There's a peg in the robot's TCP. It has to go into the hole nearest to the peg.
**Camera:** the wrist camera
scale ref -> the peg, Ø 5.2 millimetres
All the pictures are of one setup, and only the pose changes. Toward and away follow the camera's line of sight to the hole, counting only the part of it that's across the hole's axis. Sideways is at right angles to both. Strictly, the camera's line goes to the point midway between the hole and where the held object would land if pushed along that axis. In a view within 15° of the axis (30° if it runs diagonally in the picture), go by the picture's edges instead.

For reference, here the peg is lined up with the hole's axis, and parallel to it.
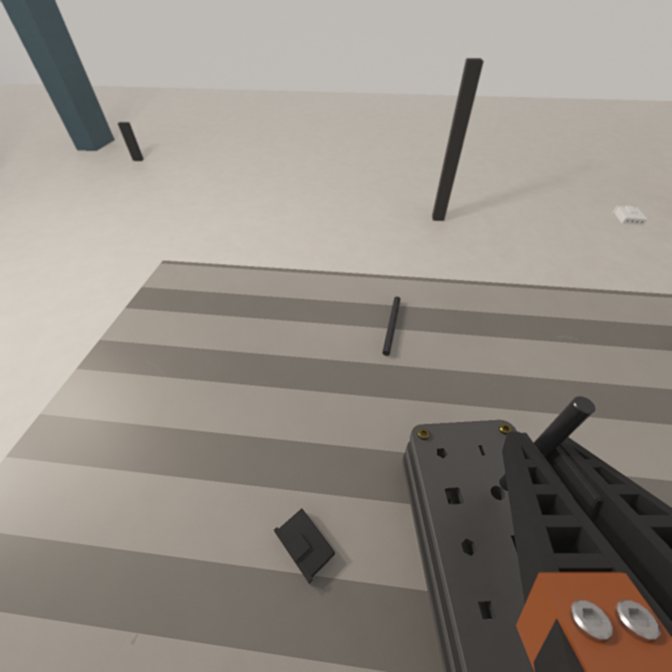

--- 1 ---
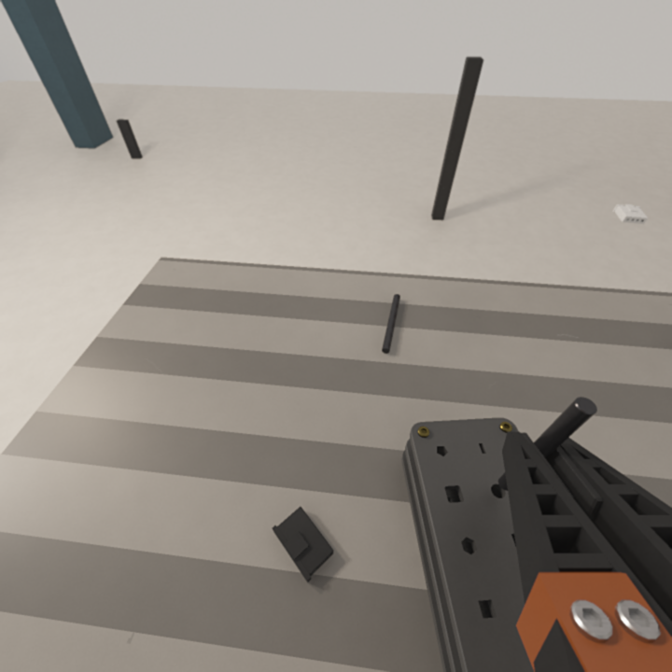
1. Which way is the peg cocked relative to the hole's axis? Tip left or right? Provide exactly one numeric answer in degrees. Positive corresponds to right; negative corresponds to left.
0

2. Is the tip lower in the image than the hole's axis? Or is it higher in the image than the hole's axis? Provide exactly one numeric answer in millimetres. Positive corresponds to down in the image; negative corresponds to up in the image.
-0.1
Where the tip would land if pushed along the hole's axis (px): (498, 490)
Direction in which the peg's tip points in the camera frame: [-0.01, 0.68, 0.73]

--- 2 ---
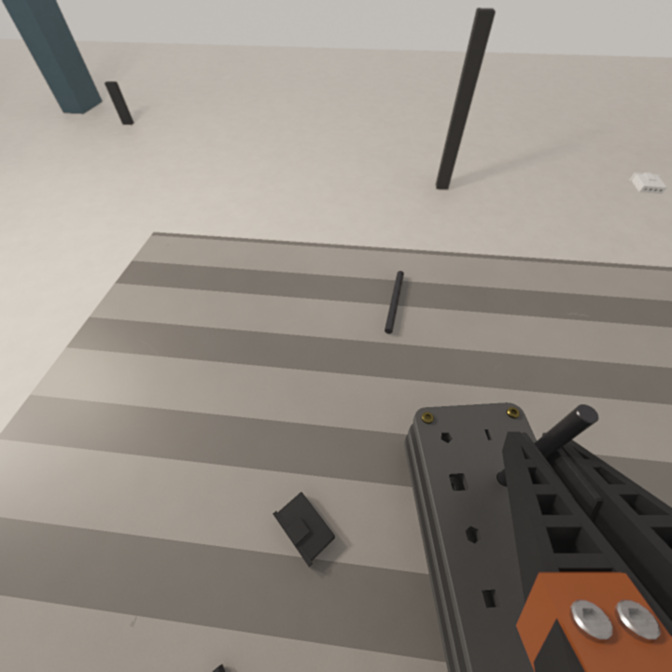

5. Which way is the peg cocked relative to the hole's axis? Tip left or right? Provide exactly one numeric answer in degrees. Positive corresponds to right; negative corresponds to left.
0

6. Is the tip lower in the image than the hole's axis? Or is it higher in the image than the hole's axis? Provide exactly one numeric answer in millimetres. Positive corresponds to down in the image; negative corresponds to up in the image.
0.1
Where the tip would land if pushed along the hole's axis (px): (504, 479)
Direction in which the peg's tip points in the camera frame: [0.00, 0.63, 0.78]

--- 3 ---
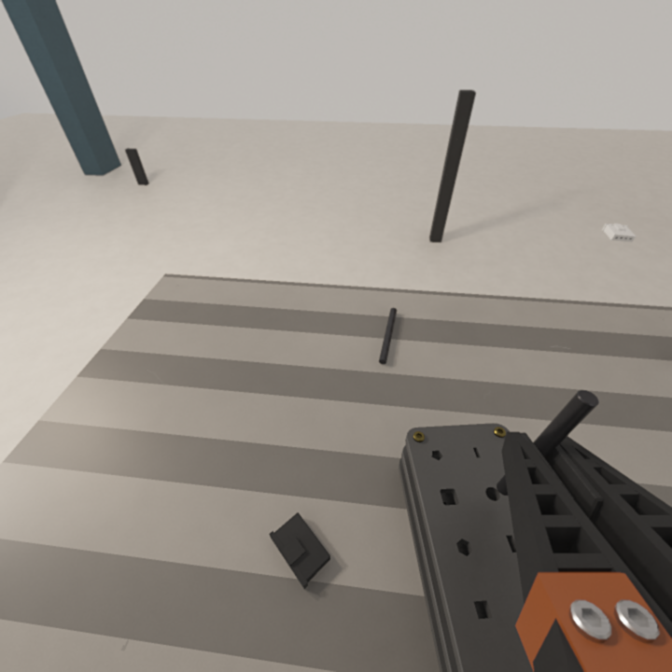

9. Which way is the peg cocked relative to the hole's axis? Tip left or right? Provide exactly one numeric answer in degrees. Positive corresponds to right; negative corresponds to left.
-2

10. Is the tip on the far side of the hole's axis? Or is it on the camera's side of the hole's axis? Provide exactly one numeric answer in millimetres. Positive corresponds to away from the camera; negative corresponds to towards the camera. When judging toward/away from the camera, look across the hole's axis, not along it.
-1.6
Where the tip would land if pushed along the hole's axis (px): (494, 499)
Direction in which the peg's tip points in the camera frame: [-0.07, 0.73, 0.68]

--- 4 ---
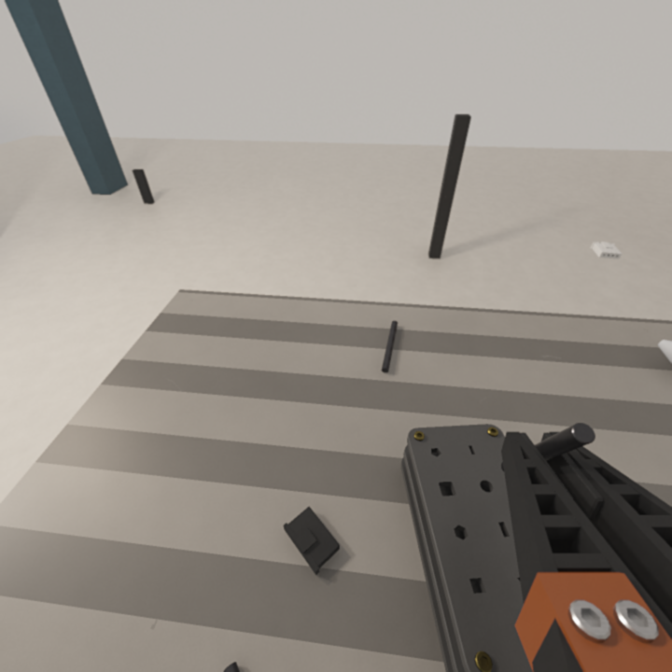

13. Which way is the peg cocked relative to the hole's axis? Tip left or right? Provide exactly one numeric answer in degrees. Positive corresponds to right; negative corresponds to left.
-10

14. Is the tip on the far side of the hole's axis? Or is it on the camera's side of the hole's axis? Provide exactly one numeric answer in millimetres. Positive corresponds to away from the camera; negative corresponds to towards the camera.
-1.9
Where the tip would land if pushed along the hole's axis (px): (490, 493)
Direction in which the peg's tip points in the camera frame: [0.10, 0.49, 0.87]

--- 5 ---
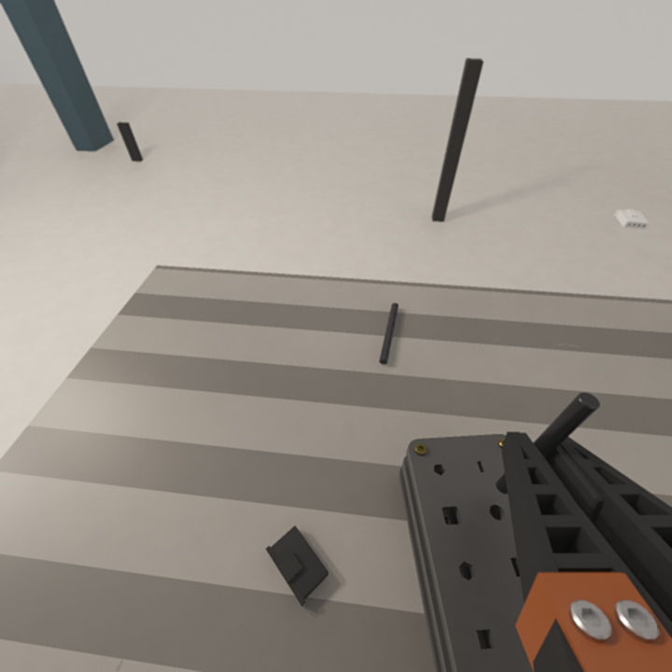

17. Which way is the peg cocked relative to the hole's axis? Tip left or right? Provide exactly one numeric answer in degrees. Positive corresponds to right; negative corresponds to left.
-4

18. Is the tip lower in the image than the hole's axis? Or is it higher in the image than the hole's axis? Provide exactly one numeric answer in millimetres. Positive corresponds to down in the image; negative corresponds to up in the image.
-5.9
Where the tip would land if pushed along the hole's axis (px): (494, 495)
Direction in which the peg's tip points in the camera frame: [-0.06, 0.72, 0.70]

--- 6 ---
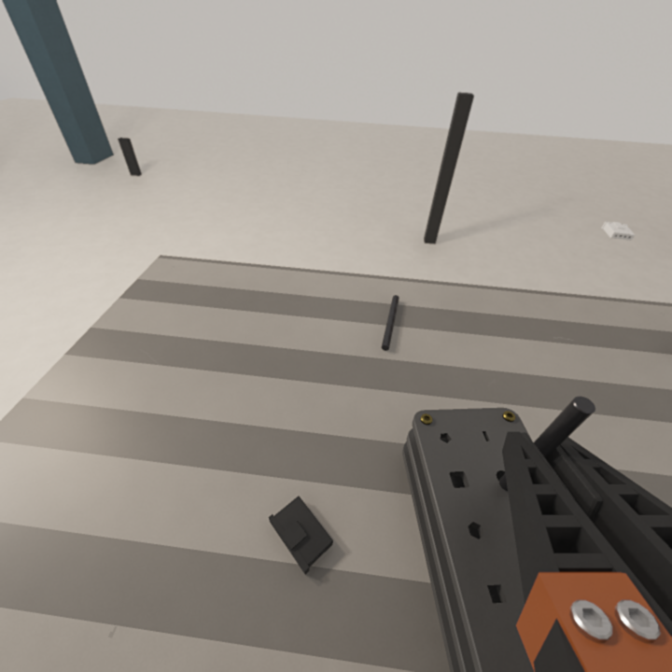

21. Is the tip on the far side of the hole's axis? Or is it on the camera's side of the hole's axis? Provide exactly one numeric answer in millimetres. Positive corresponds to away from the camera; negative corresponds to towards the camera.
-2.1
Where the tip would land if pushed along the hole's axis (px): (505, 484)
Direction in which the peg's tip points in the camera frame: [0.00, 0.69, 0.73]

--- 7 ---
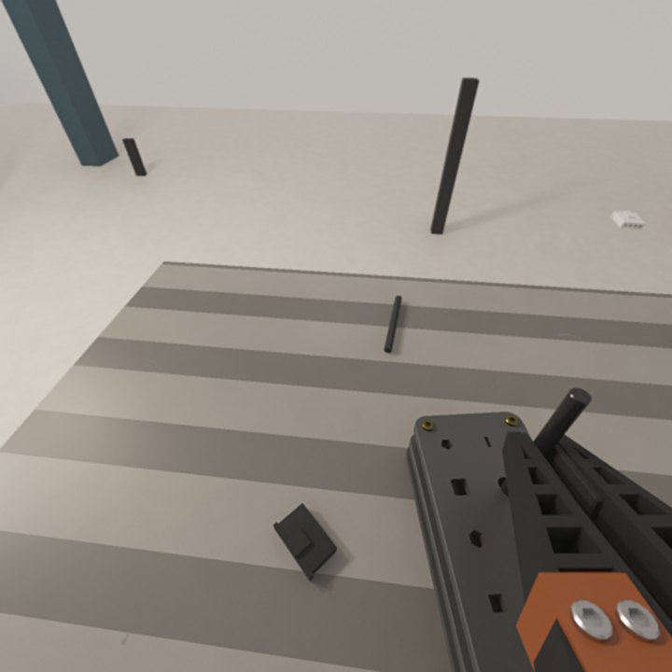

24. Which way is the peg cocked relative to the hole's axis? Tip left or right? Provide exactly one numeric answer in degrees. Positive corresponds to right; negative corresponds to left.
2

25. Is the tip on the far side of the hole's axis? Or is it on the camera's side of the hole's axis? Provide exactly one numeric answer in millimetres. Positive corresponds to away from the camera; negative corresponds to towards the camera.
-2.9
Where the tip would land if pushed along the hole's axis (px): (506, 493)
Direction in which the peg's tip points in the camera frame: [-0.01, 0.75, 0.66]
